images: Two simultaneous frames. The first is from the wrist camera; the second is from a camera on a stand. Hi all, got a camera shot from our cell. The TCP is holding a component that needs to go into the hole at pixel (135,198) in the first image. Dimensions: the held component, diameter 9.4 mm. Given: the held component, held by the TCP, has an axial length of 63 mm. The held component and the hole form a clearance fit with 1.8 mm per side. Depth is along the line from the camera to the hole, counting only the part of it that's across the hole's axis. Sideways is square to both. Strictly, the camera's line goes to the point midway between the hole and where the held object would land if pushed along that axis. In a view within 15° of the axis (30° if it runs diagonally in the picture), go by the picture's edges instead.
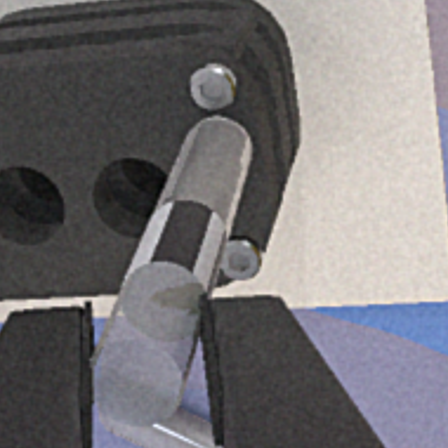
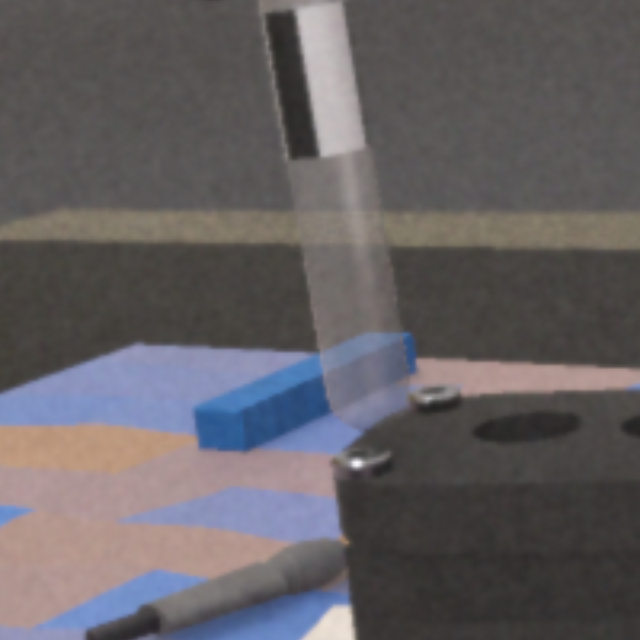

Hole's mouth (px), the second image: (528, 426)
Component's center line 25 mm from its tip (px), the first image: (195, 213)
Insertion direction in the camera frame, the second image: [0.10, 0.96, 0.26]
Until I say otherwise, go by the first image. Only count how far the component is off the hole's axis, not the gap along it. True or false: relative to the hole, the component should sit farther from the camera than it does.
True
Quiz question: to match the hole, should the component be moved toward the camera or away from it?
Away from it
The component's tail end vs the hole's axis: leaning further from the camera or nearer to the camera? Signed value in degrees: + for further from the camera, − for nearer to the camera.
-1
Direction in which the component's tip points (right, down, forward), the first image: [0.15, -0.33, 0.93]
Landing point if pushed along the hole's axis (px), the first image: (225, 131)
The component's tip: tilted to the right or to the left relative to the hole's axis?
Left
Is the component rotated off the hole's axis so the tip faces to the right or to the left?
Left
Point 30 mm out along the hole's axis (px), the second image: (501, 169)
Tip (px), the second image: (375, 428)
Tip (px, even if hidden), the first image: (221, 139)
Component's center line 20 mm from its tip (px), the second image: (346, 255)
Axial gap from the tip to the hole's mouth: 2.9 mm
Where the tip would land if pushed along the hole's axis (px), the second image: (378, 453)
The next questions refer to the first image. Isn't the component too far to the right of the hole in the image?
Yes
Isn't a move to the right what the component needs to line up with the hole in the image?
No
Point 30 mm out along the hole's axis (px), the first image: (78, 294)
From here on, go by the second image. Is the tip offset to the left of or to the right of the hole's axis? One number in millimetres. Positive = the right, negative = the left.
-17.4
